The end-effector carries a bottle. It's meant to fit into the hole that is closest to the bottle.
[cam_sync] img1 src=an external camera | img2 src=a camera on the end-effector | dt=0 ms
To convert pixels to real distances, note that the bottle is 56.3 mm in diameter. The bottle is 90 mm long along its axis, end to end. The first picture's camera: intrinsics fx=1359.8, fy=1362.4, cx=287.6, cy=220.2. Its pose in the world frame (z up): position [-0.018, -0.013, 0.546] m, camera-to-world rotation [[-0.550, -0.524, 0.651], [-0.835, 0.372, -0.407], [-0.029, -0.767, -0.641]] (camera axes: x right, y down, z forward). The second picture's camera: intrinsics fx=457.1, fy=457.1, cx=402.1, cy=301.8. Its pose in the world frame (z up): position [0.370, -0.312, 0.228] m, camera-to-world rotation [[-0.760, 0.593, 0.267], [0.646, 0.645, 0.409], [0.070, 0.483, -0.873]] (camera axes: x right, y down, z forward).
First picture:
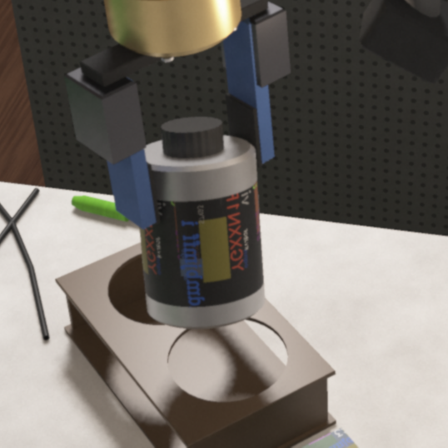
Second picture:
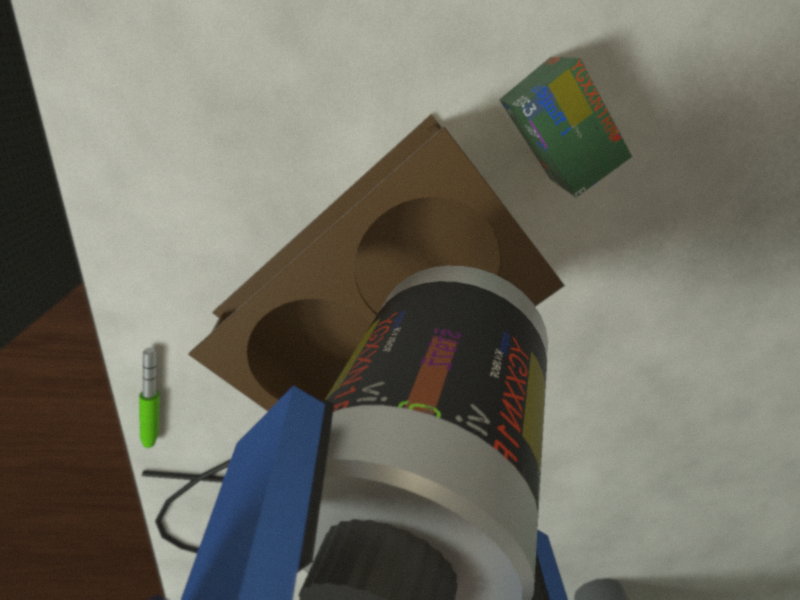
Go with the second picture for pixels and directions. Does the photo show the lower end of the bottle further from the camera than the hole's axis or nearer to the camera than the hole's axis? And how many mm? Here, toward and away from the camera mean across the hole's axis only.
further, 8.4 mm
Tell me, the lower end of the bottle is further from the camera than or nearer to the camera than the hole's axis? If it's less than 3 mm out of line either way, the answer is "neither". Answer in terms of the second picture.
further
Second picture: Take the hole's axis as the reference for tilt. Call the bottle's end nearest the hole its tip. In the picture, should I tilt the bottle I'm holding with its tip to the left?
Yes
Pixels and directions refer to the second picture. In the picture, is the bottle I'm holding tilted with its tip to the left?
No
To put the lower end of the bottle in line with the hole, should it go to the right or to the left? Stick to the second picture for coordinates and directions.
left
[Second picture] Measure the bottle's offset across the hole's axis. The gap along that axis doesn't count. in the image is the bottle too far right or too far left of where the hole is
too far right
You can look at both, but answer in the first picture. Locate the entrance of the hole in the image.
(227, 356)
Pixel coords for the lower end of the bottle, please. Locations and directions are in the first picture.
(206, 307)
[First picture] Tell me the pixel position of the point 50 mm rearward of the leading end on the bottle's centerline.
(198, 207)
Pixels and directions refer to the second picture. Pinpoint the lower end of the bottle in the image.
(461, 336)
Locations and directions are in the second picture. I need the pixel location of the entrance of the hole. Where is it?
(428, 269)
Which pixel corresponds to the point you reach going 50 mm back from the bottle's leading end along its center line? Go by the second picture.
(423, 454)
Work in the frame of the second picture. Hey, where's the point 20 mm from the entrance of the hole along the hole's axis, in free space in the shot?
(435, 292)
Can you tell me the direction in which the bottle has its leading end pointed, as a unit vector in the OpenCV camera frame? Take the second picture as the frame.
[0.29, -0.53, 0.80]
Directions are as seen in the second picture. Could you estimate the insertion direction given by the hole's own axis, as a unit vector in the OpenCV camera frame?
[-0.07, -0.48, 0.87]
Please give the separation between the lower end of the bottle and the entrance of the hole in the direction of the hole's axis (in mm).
39.6 mm
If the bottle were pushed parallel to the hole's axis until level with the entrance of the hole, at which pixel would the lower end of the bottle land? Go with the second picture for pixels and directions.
(443, 284)
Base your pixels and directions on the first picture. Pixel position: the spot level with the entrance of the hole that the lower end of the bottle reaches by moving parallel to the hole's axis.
(211, 365)
